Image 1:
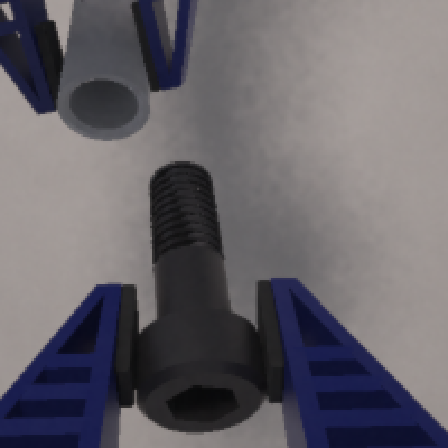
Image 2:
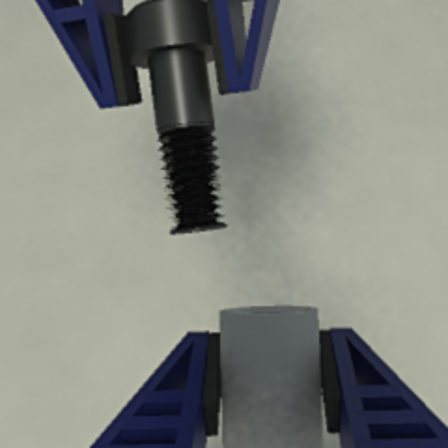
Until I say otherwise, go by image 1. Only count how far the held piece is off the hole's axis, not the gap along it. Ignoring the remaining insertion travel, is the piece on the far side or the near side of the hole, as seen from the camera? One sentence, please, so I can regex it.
It is on the far side.
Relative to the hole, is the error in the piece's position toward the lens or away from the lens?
Away from the lens
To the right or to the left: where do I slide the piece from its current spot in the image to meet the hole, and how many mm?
To the left, 15 mm
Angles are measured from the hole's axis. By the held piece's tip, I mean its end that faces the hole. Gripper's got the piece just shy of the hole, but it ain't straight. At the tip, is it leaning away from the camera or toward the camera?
Away
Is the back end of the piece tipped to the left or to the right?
right
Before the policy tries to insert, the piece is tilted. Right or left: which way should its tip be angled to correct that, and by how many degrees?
Right, 4 degrees
